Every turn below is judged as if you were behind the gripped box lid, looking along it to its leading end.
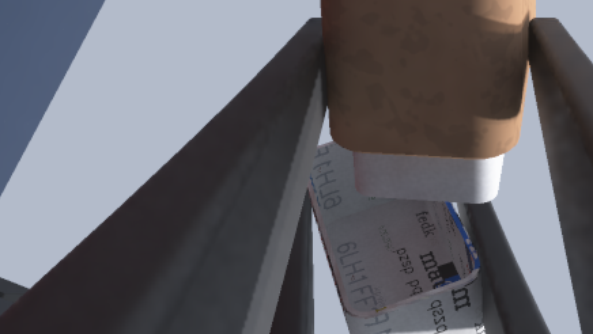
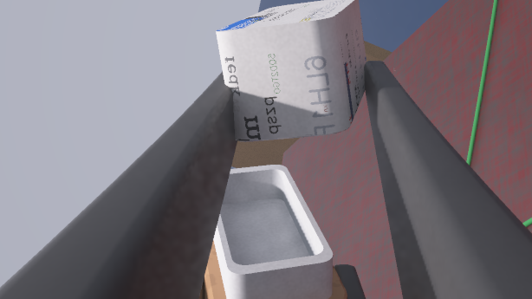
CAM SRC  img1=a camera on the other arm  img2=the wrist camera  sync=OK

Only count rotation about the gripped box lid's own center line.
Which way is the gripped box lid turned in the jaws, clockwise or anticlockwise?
Clockwise
